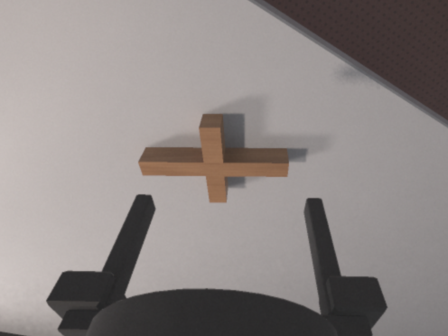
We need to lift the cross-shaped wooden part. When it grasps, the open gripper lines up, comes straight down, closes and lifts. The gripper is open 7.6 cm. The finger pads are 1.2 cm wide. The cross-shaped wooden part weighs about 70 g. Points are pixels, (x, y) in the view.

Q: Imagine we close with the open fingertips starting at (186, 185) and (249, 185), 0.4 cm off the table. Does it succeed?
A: Yes
